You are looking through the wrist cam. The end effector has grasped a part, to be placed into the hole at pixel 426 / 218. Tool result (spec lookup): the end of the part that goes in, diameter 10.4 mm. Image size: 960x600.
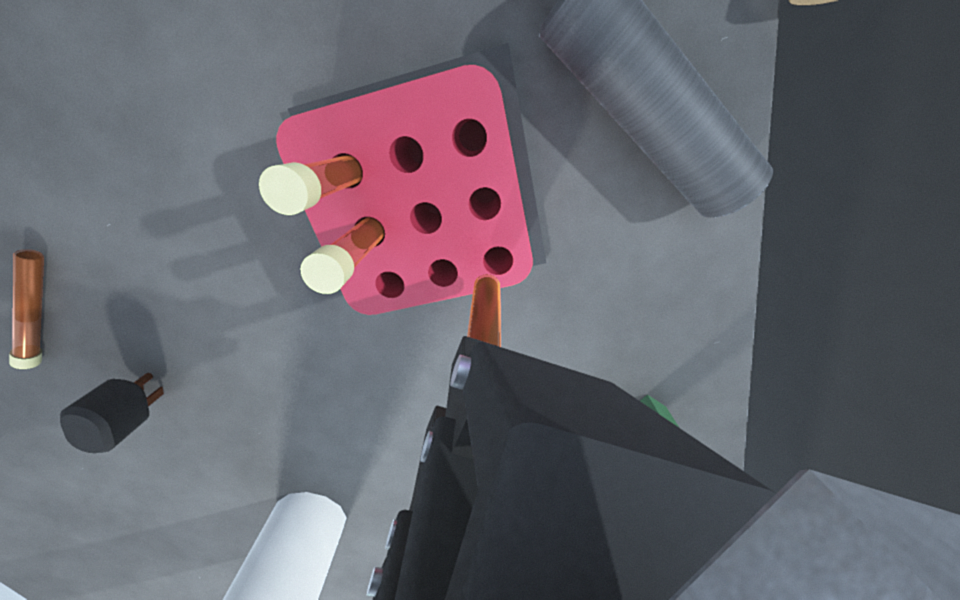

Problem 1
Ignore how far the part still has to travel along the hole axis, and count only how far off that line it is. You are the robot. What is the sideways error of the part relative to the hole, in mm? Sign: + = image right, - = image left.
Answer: +29.7 mm
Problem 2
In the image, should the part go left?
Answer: Yes
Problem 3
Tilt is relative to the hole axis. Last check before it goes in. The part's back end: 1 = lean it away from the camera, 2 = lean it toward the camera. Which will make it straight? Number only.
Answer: 2
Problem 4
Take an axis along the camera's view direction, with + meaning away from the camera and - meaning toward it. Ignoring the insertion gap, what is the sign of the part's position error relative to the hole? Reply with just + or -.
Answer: +
